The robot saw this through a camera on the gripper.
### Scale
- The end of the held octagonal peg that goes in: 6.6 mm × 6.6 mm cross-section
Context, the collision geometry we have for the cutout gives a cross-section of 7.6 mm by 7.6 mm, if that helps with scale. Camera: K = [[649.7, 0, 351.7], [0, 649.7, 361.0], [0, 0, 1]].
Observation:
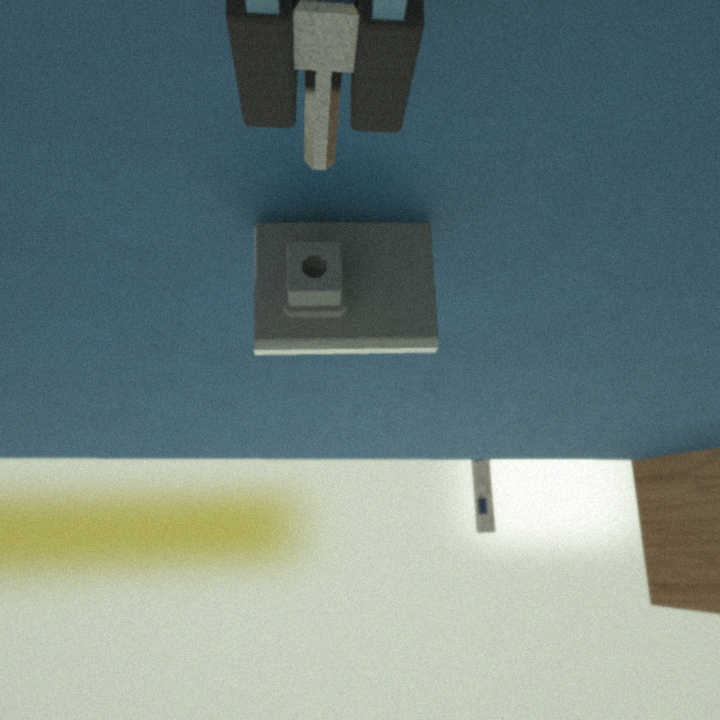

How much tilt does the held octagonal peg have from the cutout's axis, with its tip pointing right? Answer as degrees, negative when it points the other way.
-1
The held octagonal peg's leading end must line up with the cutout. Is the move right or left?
left
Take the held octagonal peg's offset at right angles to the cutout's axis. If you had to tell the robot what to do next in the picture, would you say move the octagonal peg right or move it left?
I'd say move it left.
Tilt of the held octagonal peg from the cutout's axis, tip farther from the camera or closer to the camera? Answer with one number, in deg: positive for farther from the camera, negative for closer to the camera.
-2
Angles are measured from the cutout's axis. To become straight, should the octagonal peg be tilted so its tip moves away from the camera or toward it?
It should be tilted so its tip moves away from the camera.
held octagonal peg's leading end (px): [319, 156]
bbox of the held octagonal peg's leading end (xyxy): [304, 143, 334, 170]
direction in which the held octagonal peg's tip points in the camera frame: [-0.07, 0.29, 0.95]
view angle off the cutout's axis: 23°
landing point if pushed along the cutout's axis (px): [317, 265]
